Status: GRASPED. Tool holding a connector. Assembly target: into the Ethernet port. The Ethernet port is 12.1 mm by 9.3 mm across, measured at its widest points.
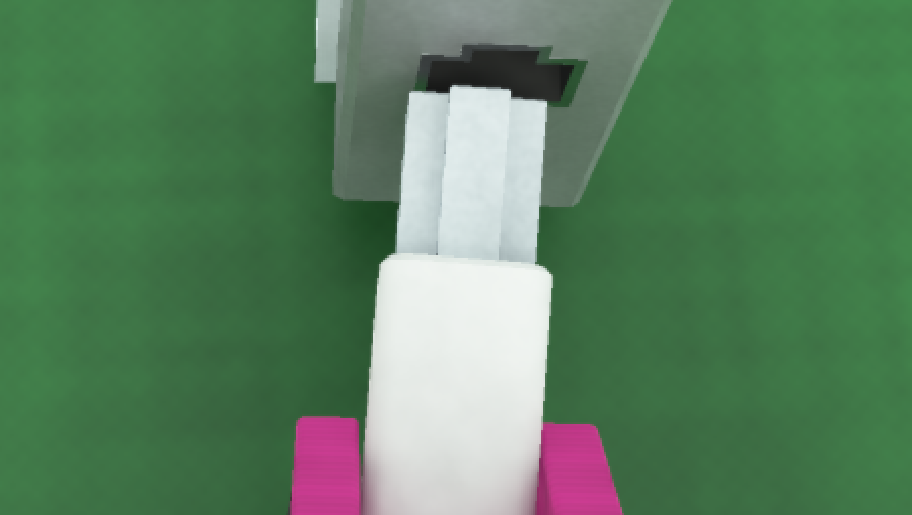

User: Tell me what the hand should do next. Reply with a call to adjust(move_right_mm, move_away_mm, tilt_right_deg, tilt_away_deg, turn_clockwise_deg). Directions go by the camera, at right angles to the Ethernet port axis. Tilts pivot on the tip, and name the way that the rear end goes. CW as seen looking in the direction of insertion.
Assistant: adjust(1.9, -0.1, 4, -8, 2)
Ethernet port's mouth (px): [497, 81]
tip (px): [475, 107]
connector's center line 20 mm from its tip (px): [457, 333]
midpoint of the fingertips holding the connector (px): [442, 480]
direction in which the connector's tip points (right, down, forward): [0.09, -0.99, 0.11]
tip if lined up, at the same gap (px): [497, 106]
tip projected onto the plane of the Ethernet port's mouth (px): [475, 82]
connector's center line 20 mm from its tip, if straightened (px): [473, 325]
